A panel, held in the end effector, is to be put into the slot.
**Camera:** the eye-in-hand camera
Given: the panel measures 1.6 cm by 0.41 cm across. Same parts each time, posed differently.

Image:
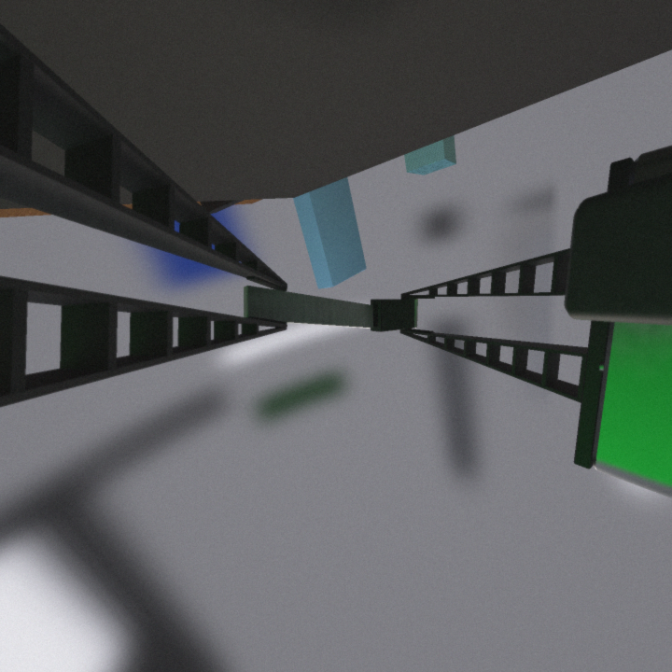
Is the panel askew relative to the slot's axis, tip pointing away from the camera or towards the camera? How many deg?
5° away
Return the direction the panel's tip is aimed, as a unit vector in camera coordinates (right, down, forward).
[0.72, 0.02, 0.70]

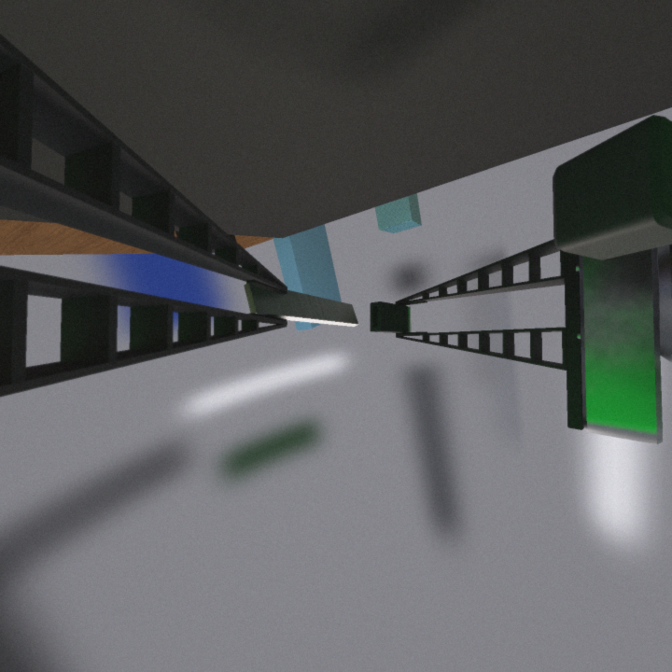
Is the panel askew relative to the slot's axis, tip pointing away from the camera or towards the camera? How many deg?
12° away
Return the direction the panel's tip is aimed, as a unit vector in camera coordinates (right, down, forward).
[0.55, 0.01, 0.83]

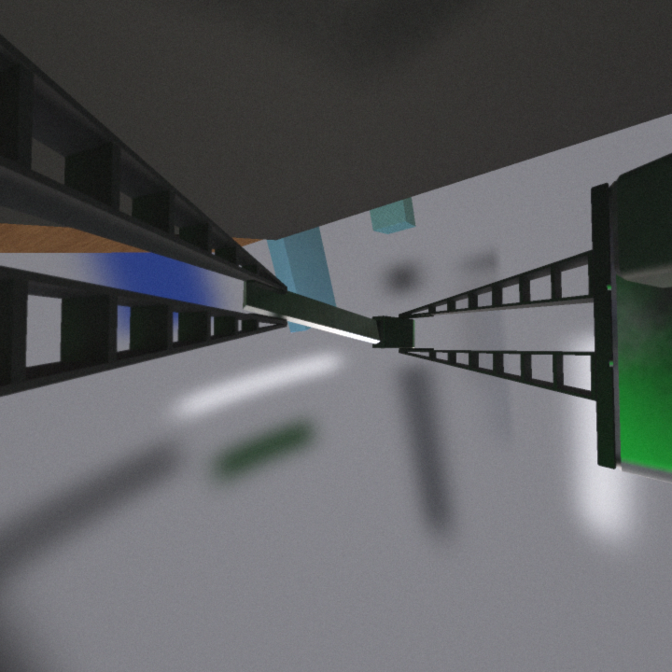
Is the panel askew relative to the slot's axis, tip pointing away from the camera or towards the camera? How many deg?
7° towards
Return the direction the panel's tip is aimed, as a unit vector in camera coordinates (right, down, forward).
[0.76, 0.19, 0.63]

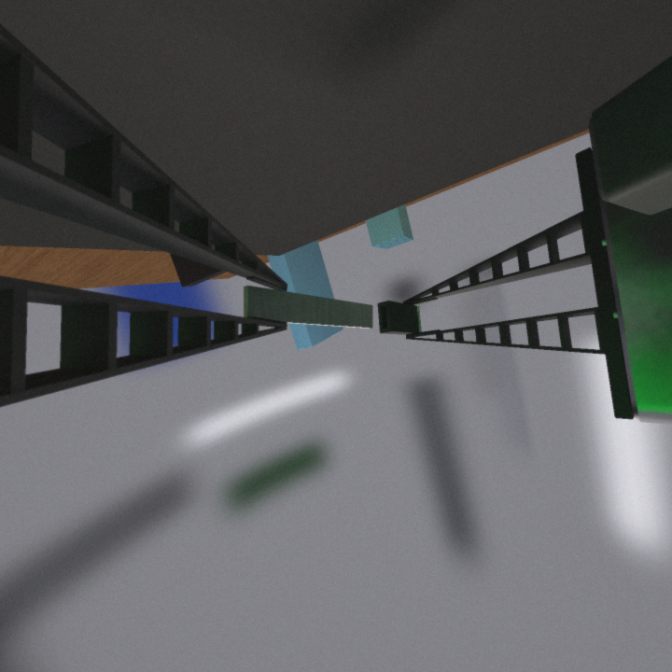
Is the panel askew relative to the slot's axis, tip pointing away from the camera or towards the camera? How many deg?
0°
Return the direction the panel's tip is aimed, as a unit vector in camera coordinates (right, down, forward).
[0.72, 0.02, 0.70]

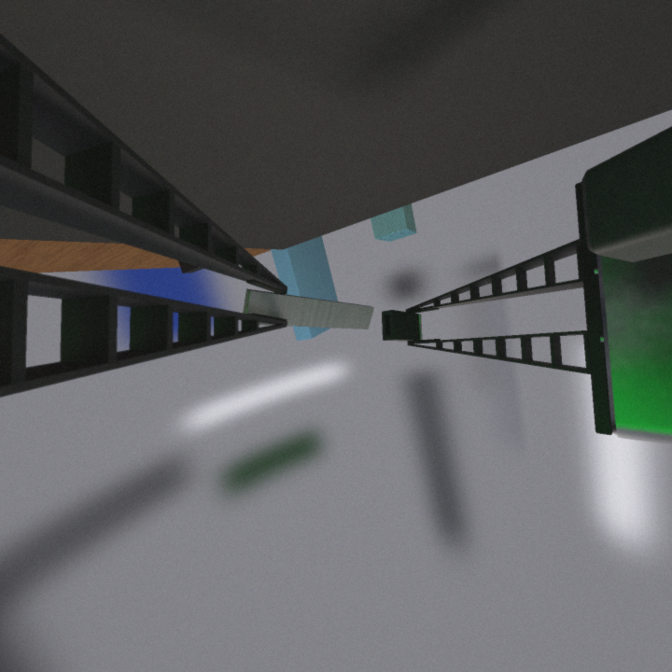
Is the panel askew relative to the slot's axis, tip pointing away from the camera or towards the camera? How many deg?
1° away
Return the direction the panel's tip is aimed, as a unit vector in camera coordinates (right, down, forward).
[0.70, 0.00, 0.71]
